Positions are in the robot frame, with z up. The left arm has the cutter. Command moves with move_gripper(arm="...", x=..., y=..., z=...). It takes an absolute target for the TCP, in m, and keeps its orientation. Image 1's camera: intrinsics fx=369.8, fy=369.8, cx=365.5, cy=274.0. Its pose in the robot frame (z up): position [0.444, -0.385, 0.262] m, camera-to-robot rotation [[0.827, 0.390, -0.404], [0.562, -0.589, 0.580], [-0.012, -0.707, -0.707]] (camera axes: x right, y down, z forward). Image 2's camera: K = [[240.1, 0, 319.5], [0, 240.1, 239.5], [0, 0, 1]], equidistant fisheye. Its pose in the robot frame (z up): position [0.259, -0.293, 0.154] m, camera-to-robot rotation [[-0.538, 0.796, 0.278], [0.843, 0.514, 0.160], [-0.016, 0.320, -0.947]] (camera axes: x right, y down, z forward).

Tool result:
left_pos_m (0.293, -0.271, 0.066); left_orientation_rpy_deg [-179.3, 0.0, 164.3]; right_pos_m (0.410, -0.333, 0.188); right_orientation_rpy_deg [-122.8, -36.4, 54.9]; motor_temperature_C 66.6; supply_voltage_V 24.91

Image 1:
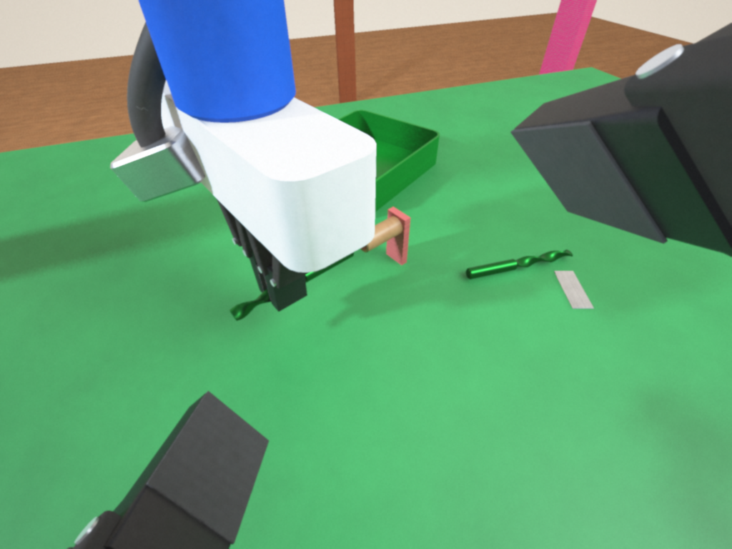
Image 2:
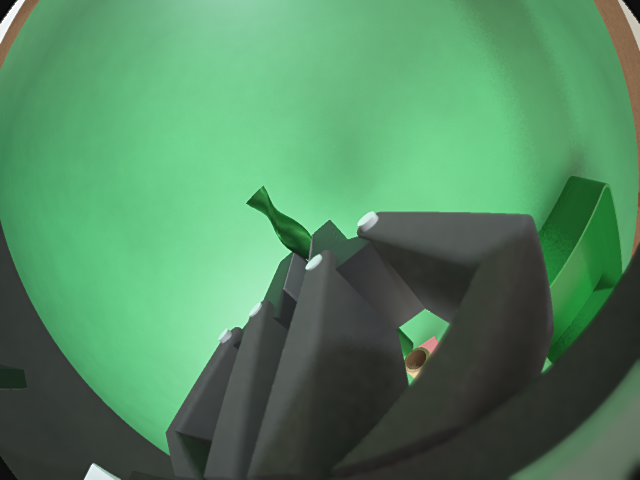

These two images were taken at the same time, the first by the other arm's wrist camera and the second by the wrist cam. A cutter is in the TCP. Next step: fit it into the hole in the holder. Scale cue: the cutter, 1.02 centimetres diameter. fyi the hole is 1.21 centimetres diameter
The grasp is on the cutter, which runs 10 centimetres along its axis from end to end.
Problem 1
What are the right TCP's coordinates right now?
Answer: (0.410, -0.333, 0.188)

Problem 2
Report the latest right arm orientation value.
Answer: [-122.8, -36.4, 54.9]
